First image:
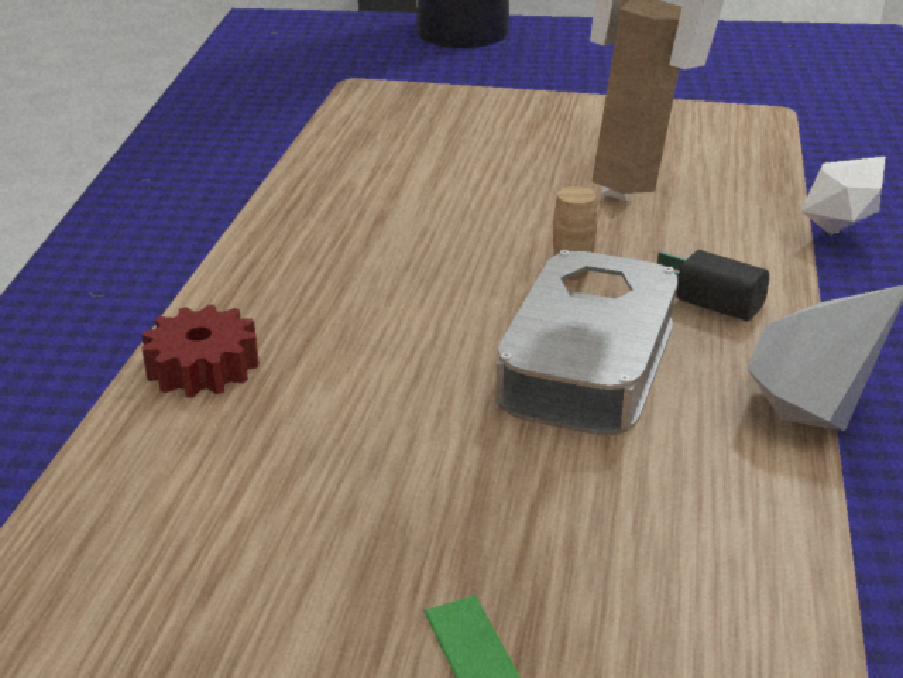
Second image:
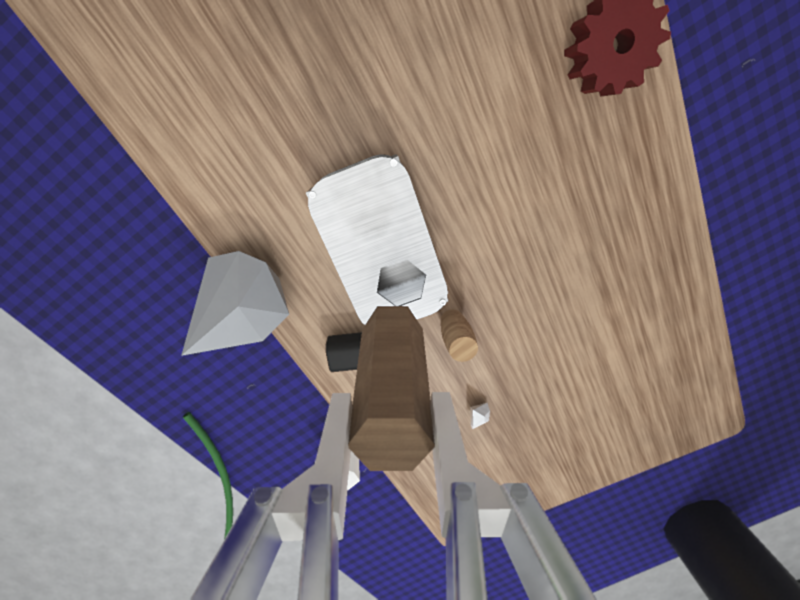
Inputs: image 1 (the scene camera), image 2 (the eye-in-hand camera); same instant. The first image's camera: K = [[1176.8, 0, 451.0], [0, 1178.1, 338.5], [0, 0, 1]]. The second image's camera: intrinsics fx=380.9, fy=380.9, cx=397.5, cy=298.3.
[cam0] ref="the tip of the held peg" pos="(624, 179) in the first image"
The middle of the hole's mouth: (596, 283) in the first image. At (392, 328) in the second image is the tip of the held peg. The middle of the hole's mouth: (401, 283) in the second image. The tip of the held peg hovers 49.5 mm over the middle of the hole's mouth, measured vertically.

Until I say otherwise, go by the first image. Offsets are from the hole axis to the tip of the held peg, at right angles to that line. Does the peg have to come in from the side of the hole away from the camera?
No
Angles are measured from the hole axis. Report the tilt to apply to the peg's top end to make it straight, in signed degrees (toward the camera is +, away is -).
+3°
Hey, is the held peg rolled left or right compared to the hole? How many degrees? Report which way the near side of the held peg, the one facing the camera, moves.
left, 20 degrees
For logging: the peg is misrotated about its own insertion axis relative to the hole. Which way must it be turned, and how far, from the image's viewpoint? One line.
counterclockwise 20 degrees
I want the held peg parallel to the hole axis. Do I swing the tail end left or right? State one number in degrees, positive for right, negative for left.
-5
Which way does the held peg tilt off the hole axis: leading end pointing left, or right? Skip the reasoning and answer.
left
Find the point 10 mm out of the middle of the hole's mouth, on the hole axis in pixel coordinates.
(598, 263)
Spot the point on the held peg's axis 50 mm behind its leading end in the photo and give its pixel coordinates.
(646, 57)
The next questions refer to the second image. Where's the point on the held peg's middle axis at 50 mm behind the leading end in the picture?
(391, 404)
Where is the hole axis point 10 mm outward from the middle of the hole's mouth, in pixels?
(402, 290)
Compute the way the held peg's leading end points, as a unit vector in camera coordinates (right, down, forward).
[-0.01, -0.49, 0.87]
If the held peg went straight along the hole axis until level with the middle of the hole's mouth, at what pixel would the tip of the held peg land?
(389, 289)
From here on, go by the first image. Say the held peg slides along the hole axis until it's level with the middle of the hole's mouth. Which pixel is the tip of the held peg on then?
(615, 286)
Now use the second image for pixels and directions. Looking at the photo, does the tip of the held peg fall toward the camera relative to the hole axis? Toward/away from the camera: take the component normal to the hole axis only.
no
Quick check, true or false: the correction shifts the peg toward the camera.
True
